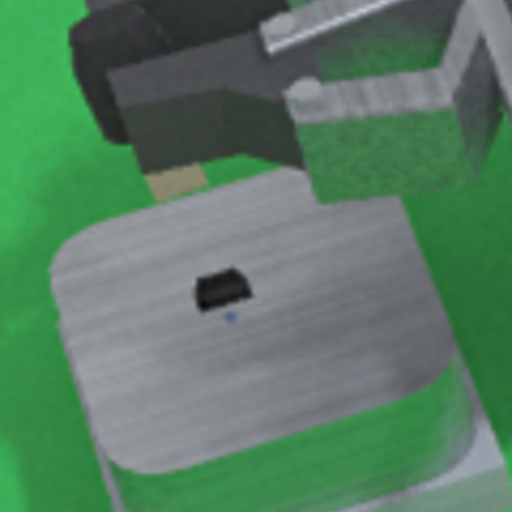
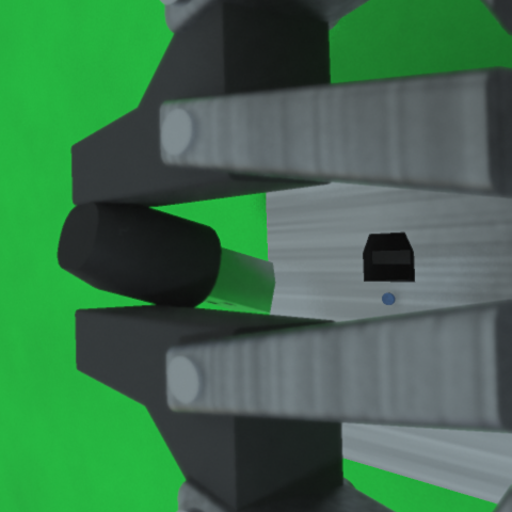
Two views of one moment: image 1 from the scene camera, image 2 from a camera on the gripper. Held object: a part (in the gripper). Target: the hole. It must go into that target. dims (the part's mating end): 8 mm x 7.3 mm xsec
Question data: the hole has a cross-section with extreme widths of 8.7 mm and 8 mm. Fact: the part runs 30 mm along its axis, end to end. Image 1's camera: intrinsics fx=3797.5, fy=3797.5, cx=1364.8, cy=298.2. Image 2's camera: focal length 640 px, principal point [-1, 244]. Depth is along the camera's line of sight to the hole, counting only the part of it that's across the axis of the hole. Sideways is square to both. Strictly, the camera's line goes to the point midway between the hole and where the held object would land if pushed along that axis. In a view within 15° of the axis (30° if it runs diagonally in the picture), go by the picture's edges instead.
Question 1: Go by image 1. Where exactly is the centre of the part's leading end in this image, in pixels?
[180, 184]

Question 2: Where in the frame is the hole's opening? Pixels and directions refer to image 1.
[221, 289]

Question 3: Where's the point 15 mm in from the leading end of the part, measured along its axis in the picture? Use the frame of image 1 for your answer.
[143, 103]

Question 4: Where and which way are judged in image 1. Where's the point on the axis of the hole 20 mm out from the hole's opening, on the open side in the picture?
[193, 201]

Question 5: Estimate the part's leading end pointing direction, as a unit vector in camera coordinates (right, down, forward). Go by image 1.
[0.20, 0.80, 0.57]

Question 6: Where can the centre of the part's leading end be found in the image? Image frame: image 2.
[256, 287]

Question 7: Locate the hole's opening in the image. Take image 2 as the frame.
[387, 257]

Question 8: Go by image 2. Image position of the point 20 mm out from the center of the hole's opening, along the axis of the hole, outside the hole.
[300, 259]

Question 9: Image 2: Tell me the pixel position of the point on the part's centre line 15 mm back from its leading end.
[170, 262]

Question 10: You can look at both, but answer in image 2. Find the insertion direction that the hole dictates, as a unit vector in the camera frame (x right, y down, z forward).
[0.91, -0.01, 0.41]

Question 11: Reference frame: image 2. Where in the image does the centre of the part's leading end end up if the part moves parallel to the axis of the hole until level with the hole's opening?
[382, 281]

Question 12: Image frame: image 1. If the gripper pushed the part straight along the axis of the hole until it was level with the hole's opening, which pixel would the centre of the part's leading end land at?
[220, 307]

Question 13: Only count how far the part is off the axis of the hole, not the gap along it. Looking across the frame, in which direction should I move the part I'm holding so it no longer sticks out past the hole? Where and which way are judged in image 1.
To the right.

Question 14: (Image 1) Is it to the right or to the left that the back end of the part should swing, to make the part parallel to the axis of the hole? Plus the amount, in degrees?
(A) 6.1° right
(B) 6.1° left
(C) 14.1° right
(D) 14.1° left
A

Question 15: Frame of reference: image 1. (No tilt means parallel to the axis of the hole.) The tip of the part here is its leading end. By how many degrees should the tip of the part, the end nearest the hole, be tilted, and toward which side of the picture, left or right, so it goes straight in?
6.1° to the left

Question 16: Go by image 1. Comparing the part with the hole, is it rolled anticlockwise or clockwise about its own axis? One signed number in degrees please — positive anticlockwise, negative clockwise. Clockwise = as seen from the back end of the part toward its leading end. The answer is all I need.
-0.4

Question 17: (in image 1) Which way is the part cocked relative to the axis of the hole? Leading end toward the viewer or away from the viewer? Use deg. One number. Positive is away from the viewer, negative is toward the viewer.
-15.2

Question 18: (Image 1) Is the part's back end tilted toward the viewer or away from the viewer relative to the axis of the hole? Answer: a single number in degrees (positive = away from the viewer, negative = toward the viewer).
15.2

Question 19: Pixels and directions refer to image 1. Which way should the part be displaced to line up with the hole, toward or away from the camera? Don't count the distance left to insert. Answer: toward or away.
away

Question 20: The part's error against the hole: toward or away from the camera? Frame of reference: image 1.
Toward
